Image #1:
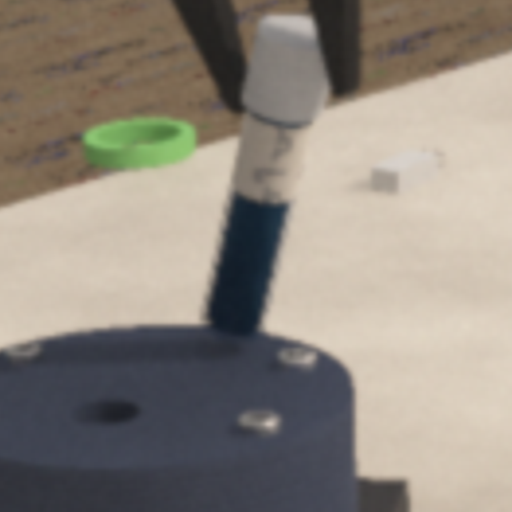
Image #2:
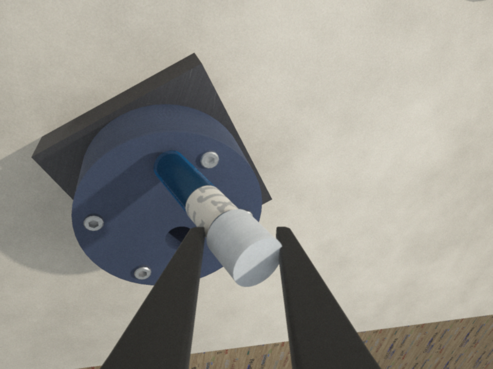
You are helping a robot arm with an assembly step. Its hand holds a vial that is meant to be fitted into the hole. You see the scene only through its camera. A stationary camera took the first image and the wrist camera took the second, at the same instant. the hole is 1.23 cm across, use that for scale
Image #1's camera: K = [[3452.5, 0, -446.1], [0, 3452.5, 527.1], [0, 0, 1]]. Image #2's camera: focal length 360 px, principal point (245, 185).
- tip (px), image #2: (168, 164)
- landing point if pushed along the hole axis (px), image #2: (167, 159)
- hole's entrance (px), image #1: (105, 412)

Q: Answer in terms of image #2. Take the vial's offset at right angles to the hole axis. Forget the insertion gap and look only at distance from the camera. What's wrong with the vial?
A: Too close to the camera.
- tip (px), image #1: (231, 327)
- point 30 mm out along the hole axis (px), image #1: (96, 246)
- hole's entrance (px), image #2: (180, 238)
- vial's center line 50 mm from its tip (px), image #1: (289, 74)
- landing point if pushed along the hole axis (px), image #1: (232, 349)
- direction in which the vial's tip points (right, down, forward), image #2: [-0.52, -0.45, 0.73]
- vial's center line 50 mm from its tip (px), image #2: (241, 244)
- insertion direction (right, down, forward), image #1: [0.11, 0.93, 0.36]
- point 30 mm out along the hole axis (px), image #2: (189, 292)

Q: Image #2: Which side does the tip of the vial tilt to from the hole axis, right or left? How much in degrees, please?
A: left, 17°

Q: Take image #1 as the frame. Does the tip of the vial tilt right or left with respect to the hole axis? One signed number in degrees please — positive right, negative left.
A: -13

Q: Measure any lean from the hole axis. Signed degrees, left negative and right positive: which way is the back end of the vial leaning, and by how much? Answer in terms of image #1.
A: +13°
